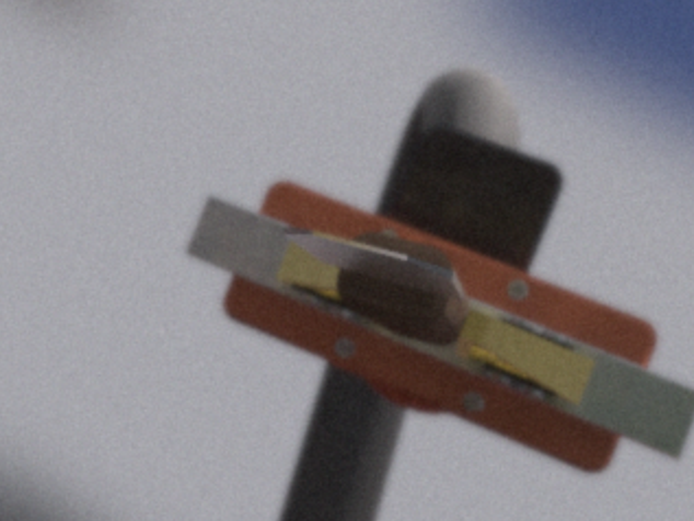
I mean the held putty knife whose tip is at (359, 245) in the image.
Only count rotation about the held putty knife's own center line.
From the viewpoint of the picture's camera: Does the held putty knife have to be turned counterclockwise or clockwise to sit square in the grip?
Clockwise

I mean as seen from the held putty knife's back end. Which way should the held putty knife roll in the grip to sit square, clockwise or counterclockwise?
Counterclockwise
